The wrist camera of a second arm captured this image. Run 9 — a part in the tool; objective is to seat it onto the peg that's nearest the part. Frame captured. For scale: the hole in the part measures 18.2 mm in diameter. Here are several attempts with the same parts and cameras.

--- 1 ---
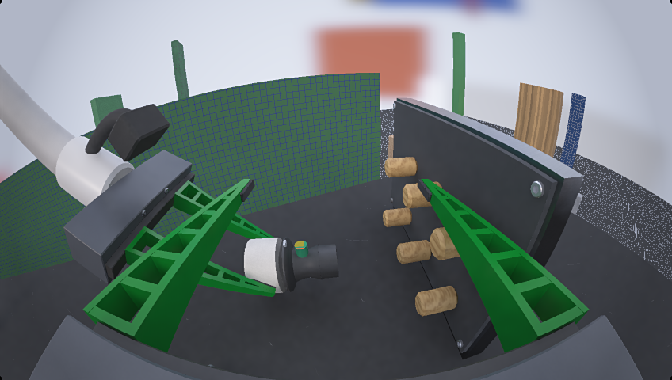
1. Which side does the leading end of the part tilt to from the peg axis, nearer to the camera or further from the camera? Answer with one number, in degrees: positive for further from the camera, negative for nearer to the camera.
0.6
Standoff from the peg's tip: 50 mm

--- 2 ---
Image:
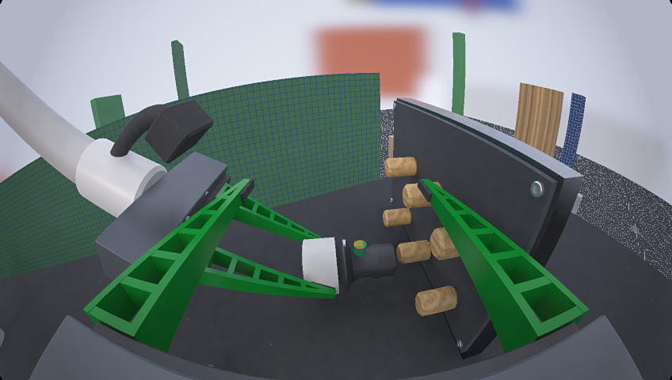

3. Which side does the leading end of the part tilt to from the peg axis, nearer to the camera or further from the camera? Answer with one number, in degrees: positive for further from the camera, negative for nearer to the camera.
0.1
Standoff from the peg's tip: 7 mm
